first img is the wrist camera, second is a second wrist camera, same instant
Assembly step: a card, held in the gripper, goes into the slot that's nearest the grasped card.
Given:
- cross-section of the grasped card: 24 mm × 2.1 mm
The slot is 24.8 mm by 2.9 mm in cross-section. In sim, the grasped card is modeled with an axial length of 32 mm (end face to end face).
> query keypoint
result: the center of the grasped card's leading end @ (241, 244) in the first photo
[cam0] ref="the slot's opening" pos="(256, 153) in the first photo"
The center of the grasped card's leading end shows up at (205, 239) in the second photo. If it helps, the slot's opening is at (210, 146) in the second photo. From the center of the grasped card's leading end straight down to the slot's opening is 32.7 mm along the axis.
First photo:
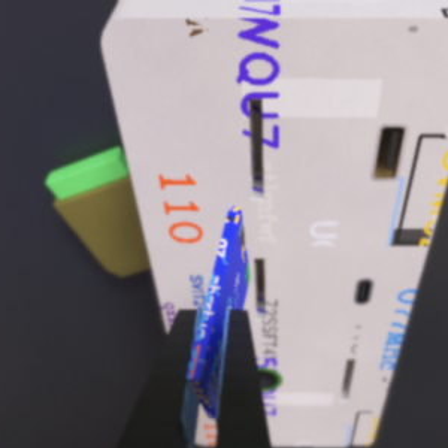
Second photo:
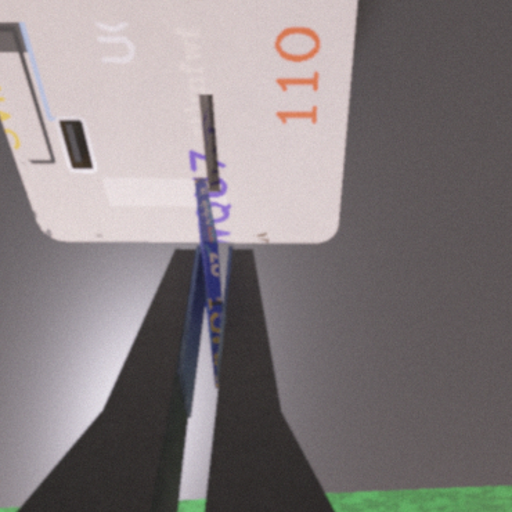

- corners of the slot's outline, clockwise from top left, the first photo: (248, 99), (262, 99), (263, 199), (252, 198)
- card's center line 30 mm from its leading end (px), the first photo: (206, 390)
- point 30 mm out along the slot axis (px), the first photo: (252, 236)
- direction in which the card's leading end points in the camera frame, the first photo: [0.18, -0.92, 0.34]
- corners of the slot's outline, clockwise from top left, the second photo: (199, 94), (212, 94), (220, 191), (208, 191)
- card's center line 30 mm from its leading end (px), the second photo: (215, 313)
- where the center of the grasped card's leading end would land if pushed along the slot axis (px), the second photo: (219, 147)
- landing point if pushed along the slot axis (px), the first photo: (248, 151)

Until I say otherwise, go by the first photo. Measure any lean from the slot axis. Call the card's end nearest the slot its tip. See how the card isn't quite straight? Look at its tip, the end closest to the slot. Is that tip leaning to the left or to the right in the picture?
Right

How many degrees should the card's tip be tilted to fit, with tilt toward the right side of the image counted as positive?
-8°

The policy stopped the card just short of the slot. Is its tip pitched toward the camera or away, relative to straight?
Its tip is pitched toward the camera.

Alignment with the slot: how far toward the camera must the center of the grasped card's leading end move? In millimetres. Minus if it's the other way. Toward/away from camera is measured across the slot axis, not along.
-0.2

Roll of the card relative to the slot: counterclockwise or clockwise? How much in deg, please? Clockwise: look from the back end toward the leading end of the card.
0°
